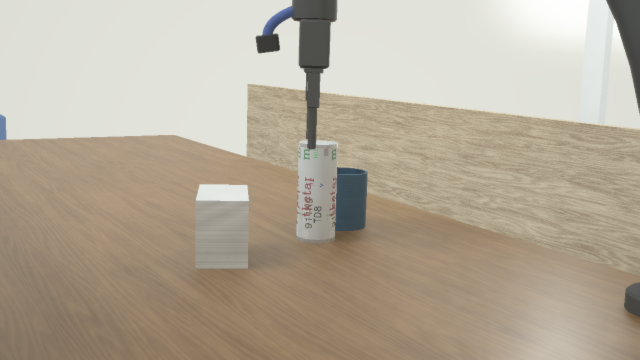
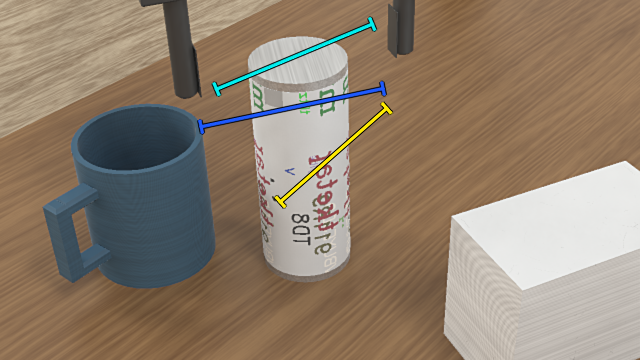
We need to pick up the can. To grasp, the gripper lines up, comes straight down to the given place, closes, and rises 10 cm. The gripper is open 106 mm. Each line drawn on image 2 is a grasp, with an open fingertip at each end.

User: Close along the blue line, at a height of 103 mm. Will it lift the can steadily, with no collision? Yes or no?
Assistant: Yes
